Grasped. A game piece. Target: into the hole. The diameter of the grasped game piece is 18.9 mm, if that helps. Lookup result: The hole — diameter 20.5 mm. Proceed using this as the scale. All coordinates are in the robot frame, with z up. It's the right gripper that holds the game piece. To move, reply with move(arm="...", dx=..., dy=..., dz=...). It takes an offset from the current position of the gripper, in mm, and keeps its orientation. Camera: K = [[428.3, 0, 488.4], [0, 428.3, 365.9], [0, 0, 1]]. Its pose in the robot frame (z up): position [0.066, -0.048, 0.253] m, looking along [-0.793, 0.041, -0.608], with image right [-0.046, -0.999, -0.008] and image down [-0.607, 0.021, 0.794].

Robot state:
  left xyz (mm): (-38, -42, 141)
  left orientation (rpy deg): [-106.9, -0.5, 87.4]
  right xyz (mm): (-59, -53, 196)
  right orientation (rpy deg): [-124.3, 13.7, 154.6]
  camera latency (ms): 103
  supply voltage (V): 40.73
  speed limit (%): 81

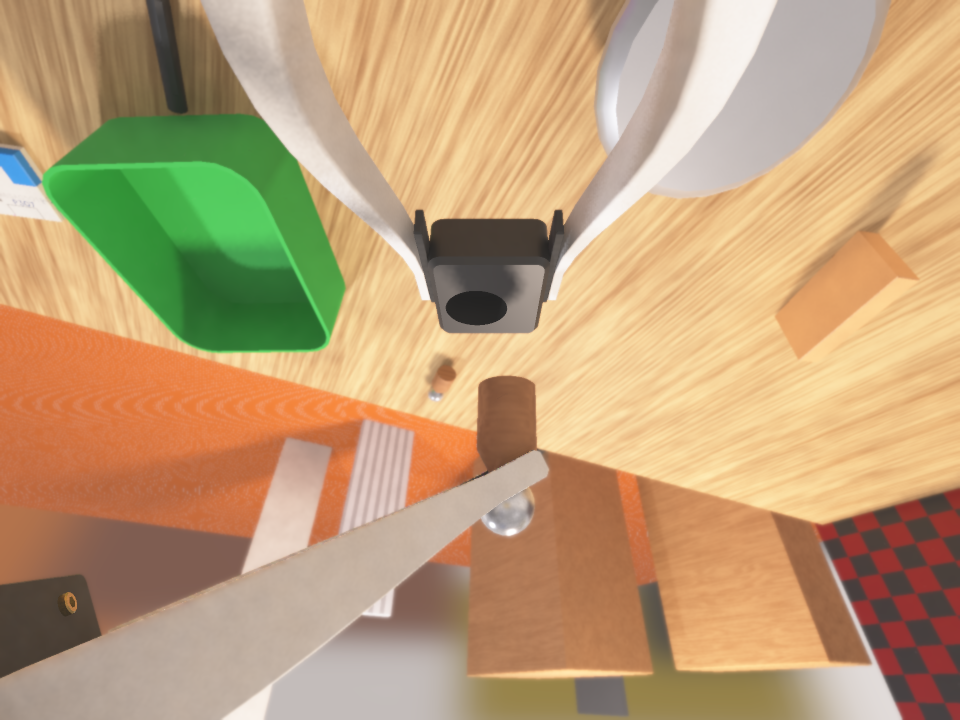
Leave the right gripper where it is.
move(arm="right", dx=0, dy=0, dz=0)

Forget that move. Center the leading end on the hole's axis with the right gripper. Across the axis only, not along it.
move(arm="right", dx=10, dy=10, dz=2)
